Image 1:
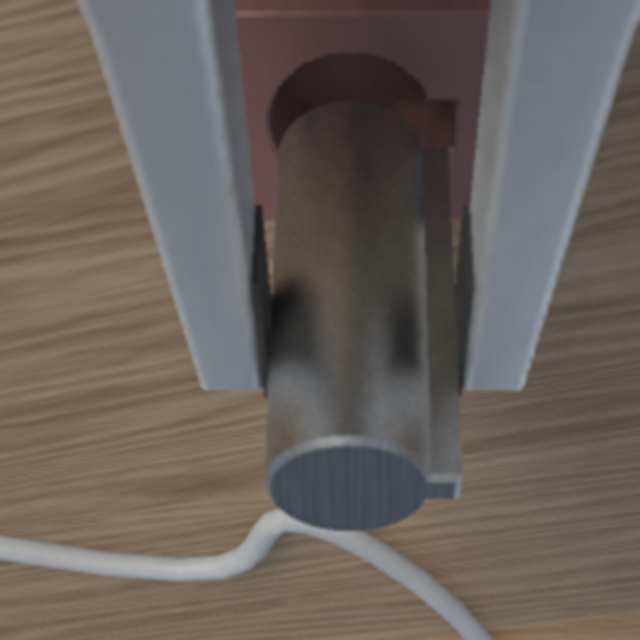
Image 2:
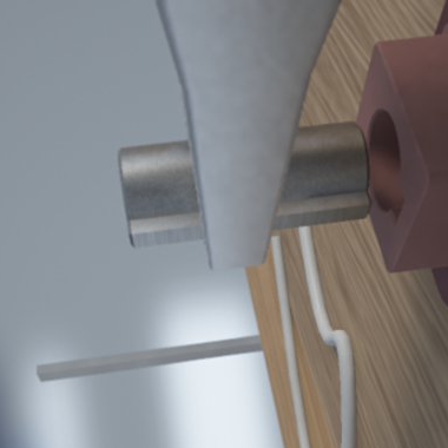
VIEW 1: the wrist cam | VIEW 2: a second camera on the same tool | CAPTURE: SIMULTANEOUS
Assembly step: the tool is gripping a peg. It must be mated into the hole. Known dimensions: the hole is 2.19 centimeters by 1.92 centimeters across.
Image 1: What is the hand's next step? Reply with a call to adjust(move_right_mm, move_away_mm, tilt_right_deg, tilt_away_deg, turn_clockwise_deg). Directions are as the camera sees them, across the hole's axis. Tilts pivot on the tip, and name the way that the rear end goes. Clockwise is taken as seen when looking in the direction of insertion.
adjust(0.0, 0.0, 0, 0, 0)
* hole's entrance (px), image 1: [351, 127]
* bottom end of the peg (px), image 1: [350, 158]
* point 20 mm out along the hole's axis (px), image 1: [350, 256]
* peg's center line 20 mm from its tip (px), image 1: [350, 292]
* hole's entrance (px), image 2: [382, 162]
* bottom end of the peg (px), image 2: [356, 165]
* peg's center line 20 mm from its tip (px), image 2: [255, 178]
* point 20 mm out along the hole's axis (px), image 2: [281, 174]
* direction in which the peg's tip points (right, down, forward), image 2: [0.99, -0.14, 0.07]
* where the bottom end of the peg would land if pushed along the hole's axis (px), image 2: [381, 162]
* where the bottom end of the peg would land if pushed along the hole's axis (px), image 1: [351, 127]
